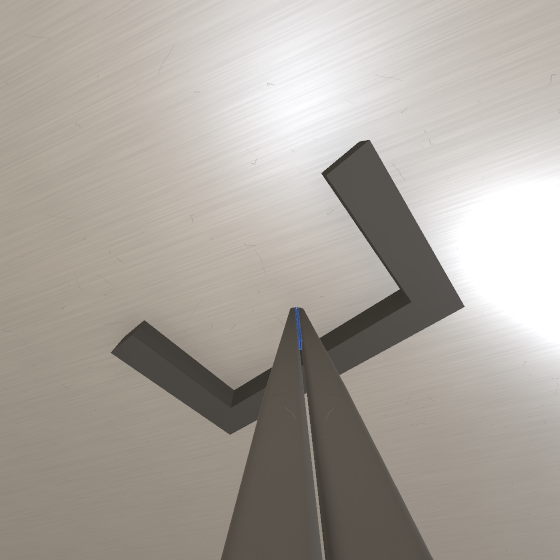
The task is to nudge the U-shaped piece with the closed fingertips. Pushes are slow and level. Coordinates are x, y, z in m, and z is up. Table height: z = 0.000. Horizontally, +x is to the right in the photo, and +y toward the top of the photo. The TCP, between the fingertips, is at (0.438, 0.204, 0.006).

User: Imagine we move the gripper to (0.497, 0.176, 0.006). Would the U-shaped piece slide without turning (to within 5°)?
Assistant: No.

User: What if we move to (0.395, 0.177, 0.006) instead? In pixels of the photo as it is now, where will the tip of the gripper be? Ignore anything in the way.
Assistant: (223, 350)

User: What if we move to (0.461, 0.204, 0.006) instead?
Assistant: (339, 311)

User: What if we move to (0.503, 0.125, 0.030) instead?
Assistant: (405, 445)

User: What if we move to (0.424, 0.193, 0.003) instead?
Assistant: (270, 324)
